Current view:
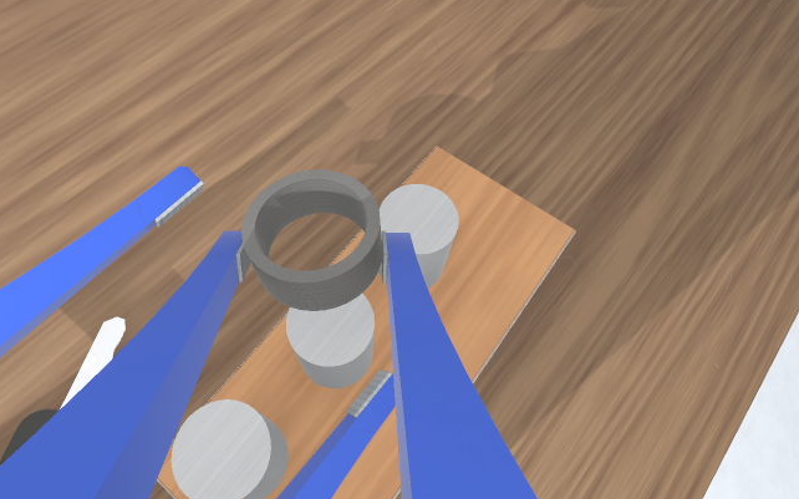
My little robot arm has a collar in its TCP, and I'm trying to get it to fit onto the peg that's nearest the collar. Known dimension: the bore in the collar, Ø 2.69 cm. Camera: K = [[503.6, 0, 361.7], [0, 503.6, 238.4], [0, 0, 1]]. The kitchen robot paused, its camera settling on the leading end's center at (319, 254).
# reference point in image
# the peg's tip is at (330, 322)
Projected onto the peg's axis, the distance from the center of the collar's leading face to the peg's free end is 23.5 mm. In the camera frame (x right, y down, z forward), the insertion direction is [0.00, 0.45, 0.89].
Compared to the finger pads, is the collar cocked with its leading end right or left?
right
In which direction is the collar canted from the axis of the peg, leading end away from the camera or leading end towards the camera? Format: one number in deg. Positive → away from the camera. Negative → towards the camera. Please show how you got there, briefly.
Leading end at (319, 254)
10 mm back along its center line: (313, 232)
If it were straight, that would be at (316, 236)
The difference has a component of 5.1 px away from the camera
At about 3.63 px/mm, that's 5.1 / 3.63 = 1.4 mm
Its back end leans asin(1.4 / 10) = 8° that way, so its leading end points towards the camera
Answer: -8
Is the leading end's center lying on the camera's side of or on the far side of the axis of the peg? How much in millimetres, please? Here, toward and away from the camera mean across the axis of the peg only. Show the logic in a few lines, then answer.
Leading end at (319, 254), peg at (330, 322)
Gap along the axis ≈ 23.5 mm
Pushed straight on, it lands at (325, 286)
Its miss has a component of 35.6 px away from the camera
Scale that way ≈ 3.18 px/mm
Offset = 35.6 / 3.18 = 11.2 mm
Answer: 11.2 mm to the far side
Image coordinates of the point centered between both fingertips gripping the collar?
(317, 242)
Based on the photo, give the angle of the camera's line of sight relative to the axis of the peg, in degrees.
18
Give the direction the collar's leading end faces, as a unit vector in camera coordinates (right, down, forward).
[0.07, 0.56, 0.83]
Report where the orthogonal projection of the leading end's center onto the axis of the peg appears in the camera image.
(324, 294)
